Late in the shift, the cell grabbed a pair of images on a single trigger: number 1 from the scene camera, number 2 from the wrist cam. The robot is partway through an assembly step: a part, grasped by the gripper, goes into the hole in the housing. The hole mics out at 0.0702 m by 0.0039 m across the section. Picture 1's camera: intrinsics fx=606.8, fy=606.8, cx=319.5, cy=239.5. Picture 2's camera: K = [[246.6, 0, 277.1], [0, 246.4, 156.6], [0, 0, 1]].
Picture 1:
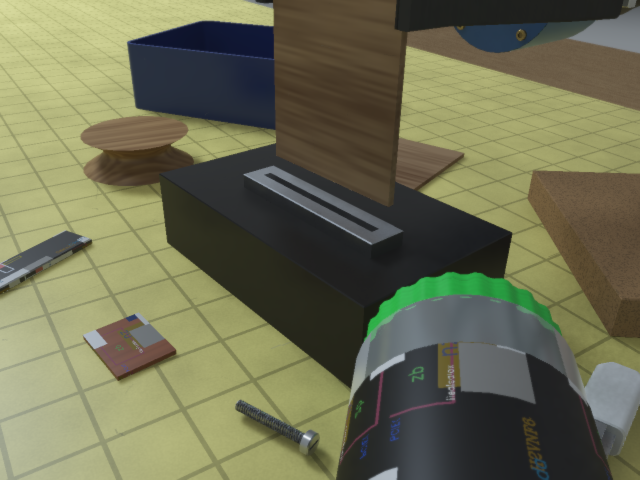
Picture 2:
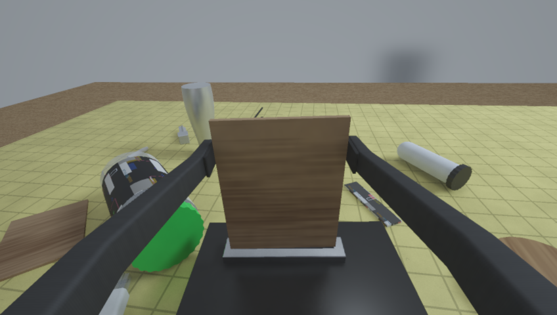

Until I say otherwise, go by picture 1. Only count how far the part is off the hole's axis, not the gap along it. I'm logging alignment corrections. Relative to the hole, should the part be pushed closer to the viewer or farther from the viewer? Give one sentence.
It should be pushed closer to the viewer.

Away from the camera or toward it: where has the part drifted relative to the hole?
Away from it

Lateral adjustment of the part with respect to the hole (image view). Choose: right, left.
Left

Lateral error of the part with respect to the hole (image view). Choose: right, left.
Right
